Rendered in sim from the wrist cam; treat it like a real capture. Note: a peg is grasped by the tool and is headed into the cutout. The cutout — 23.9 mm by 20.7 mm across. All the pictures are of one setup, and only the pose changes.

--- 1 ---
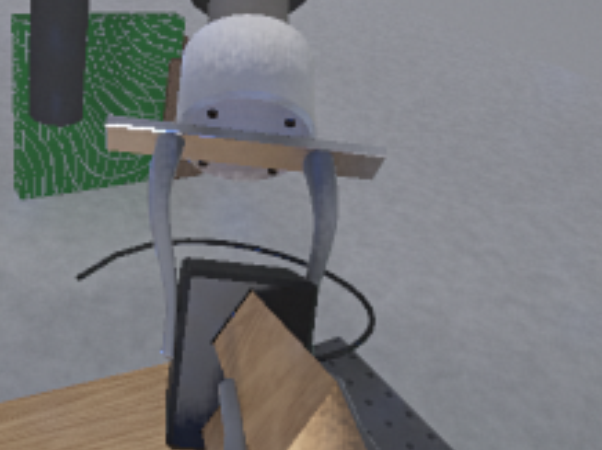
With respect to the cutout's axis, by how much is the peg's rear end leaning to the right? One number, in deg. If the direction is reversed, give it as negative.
0.0
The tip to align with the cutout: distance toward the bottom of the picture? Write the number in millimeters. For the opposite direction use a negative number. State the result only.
-0.1
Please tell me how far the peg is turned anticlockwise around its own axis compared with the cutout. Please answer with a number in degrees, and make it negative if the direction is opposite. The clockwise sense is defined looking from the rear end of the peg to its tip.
0.0
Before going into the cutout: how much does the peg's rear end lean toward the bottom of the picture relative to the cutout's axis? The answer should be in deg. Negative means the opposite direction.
-0.1
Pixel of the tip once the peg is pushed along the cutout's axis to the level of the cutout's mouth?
[247, 327]
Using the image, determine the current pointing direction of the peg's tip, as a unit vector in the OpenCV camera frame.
[-0.04, -0.02, 1.00]
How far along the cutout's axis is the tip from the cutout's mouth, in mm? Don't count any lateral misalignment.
Can't tell exactly from nearly end-on: about 0 to 11 mm. A side view would settle it.

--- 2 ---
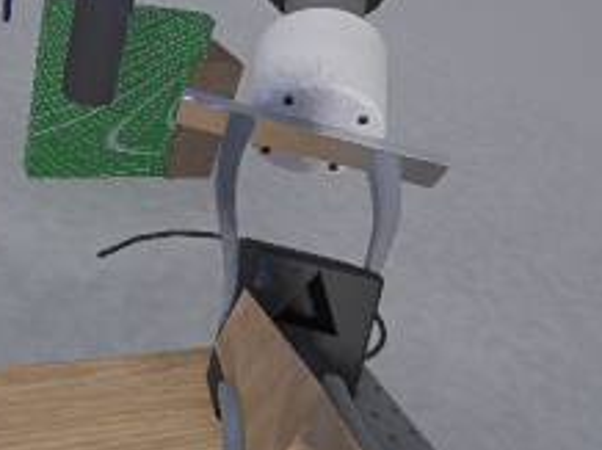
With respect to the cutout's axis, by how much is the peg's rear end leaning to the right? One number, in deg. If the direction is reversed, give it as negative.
-0.3
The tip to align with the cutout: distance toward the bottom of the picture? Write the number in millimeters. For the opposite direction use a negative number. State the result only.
-4.7
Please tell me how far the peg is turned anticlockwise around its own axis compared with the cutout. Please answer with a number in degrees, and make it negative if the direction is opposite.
+15.6
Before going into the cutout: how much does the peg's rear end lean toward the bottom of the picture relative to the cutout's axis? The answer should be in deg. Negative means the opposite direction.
+1.0
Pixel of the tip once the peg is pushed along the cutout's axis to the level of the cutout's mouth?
[245, 323]
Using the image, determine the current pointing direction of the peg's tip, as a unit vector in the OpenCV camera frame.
[-0.03, -0.04, 1.00]
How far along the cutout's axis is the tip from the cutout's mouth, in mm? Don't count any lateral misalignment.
Can't tell exactly at this size: about 0 to 13 mm. A closer look would help.

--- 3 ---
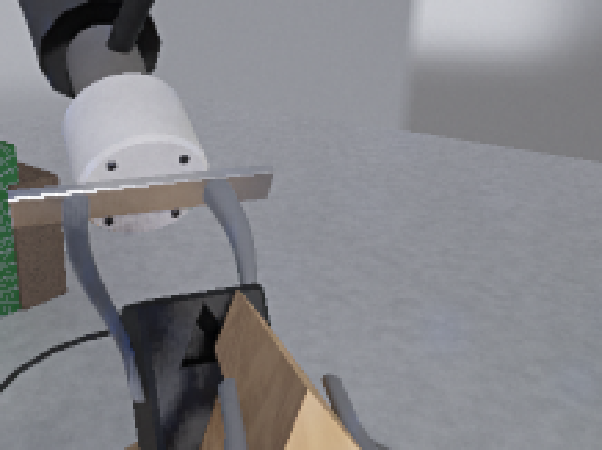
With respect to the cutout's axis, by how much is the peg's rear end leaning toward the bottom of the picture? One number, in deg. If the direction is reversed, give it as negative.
+13.4
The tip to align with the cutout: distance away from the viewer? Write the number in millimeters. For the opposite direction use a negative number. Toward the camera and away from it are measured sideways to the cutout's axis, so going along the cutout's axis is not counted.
-10.2
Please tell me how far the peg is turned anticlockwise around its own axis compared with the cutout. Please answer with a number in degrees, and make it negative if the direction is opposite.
+2.4
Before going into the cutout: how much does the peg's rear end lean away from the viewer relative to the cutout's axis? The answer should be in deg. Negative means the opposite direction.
-11.9
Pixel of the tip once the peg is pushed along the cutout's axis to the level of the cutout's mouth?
[237, 324]
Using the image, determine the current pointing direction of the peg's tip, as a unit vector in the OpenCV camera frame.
[-0.03, -0.04, 1.00]
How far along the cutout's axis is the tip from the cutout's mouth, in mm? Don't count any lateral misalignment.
Can't tell exactly at this size: about 0 to 17 mm. A closer look would help.

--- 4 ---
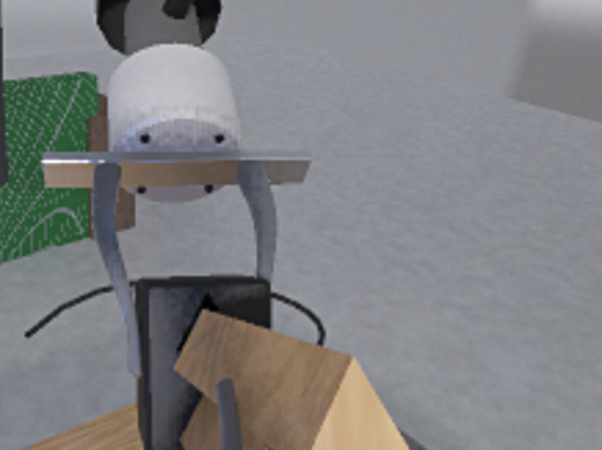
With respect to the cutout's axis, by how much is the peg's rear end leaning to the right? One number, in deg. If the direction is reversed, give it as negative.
+5.0
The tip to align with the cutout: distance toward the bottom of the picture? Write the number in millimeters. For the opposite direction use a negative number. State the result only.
-4.6
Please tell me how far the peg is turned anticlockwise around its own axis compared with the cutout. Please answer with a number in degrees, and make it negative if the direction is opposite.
+0.3
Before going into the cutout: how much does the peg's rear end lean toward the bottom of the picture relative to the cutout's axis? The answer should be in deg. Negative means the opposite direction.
-0.2
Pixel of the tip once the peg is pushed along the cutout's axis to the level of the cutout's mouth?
[200, 343]
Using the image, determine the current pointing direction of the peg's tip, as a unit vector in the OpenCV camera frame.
[-0.23, 0.07, 0.97]
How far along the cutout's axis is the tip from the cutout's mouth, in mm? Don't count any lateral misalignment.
Can't tell exactly from nearly end-on: about 0 to 19 mm. A side view would settle it.

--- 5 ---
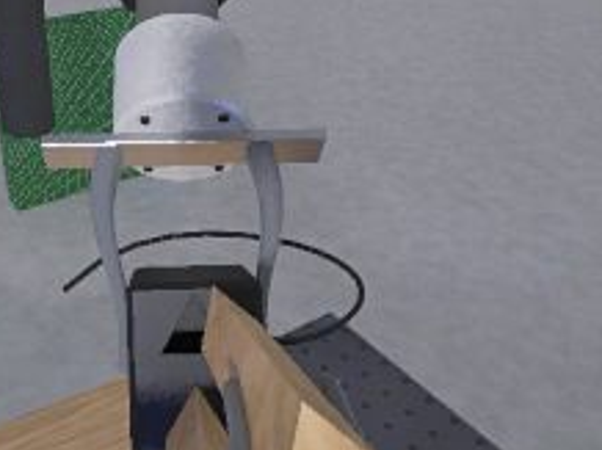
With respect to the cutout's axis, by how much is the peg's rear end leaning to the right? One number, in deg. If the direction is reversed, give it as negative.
+3.9
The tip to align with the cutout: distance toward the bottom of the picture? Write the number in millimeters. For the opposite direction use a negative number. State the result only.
+5.0
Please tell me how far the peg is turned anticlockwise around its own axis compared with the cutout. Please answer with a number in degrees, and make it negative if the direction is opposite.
+18.6
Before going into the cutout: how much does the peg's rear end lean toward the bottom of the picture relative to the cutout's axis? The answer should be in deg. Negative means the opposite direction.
+1.7
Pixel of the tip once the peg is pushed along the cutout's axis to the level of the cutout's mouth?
[225, 319]
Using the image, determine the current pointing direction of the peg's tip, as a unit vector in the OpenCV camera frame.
[-0.10, -0.07, 0.99]
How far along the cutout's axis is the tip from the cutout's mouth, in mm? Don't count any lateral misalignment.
Can't tell exactly from nearly end-on: about 0 to 11 mm. A side view would settle it.

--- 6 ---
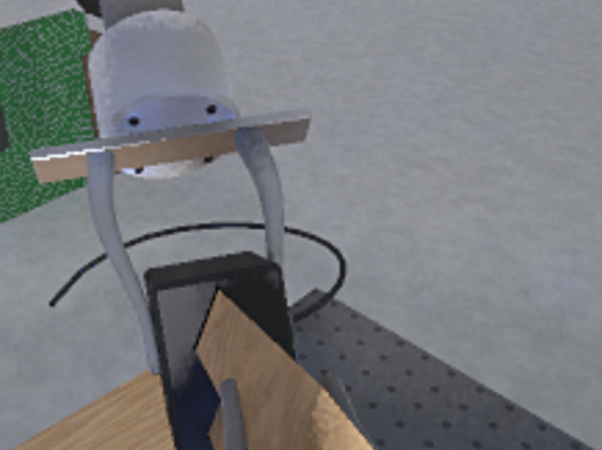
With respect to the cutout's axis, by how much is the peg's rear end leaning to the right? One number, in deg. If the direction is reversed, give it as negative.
+0.2
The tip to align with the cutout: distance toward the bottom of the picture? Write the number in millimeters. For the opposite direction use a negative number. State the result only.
-0.3
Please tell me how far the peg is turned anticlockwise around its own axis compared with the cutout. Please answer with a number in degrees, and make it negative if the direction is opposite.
0.0
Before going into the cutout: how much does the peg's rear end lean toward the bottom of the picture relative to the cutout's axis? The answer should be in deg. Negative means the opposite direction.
0.0
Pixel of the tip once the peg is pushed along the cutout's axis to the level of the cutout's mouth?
[223, 325]
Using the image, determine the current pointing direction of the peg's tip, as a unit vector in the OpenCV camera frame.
[-0.12, -0.04, 0.99]
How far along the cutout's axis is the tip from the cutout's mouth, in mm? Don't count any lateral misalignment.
Can't tell exactly at this size: about 0 to 12 mm. A closer look would help.

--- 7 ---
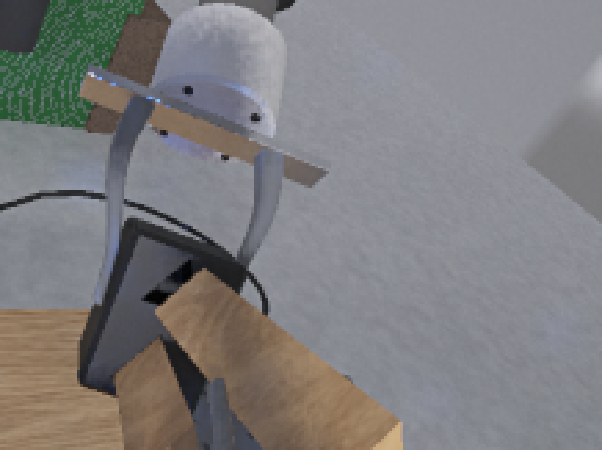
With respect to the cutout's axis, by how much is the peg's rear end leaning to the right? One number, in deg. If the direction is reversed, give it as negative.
+8.5
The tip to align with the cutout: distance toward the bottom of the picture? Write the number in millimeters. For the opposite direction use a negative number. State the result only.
+2.3
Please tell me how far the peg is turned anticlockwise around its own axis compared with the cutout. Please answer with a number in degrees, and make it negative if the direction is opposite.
+0.5
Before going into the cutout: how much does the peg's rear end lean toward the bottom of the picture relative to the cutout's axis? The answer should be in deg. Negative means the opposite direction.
+4.2
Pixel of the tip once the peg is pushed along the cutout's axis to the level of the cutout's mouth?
[179, 286]
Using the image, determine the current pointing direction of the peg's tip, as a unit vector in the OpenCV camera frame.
[-0.30, -0.17, 0.94]
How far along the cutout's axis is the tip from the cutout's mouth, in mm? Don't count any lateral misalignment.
Can't tell exactly at this size: about 11 to 36 mm. A closer look would help.
